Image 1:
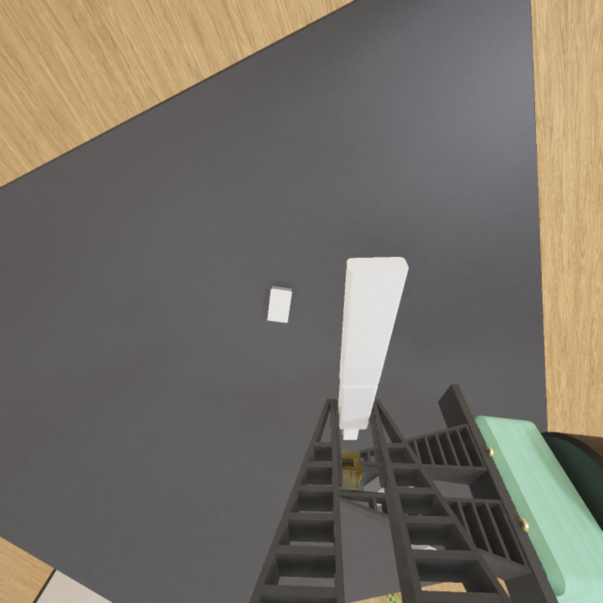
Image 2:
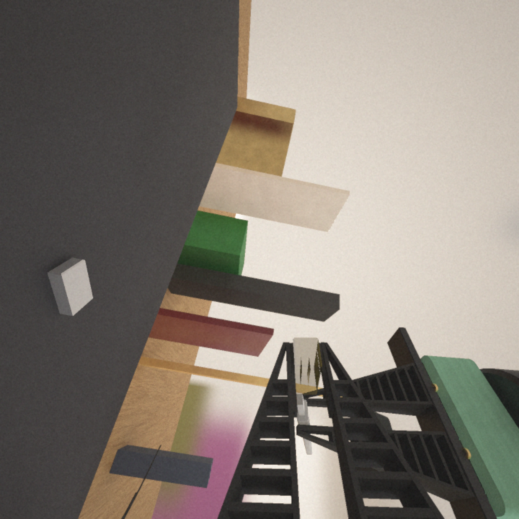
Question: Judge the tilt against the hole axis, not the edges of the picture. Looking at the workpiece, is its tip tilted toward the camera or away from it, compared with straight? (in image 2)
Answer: toward
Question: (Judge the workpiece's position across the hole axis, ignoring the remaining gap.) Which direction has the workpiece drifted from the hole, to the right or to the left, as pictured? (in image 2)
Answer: It has drifted to the left.
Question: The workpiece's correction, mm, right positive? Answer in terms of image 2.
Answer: 1 mm
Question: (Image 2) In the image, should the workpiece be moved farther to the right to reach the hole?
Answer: Yes
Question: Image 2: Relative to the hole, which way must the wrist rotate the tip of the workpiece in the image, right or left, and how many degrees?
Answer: Right, 6 degrees
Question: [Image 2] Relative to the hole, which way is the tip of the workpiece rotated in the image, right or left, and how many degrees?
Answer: Left, 6 degrees
